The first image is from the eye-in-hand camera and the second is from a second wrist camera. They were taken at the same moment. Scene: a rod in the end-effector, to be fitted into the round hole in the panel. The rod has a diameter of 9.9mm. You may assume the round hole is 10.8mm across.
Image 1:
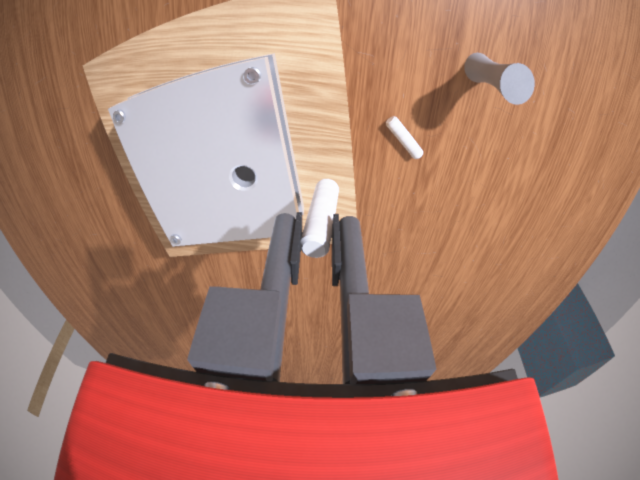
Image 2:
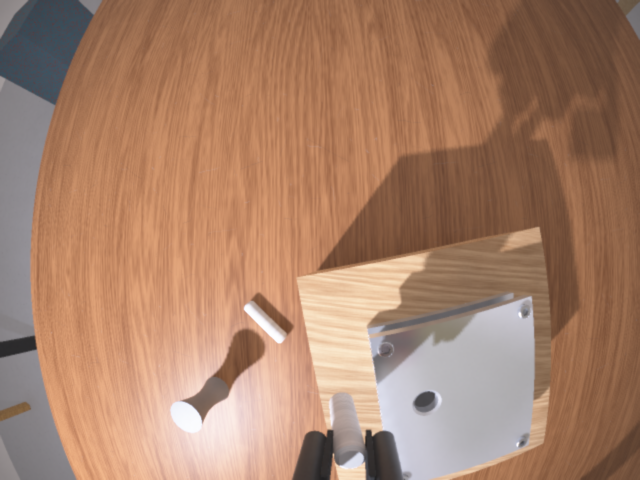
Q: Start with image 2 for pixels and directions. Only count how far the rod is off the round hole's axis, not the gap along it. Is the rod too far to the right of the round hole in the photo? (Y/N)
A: N
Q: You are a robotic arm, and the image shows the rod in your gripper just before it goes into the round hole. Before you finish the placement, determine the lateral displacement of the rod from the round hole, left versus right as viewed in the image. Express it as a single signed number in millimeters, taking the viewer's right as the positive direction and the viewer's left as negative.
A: -34.7 mm
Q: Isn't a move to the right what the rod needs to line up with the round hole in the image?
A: Yes
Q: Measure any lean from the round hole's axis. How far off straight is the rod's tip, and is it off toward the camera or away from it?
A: 2°, toward the camera
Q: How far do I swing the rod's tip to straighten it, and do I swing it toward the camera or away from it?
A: 2°, away from the camera
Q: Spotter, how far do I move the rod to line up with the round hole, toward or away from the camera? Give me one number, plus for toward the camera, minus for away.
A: -11.9 mm
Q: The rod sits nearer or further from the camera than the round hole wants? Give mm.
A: Nearer, 11.9 mm.
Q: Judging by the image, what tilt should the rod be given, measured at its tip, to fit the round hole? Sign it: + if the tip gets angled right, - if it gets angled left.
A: 6°
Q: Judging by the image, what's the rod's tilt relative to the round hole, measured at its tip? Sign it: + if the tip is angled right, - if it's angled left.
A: -6°
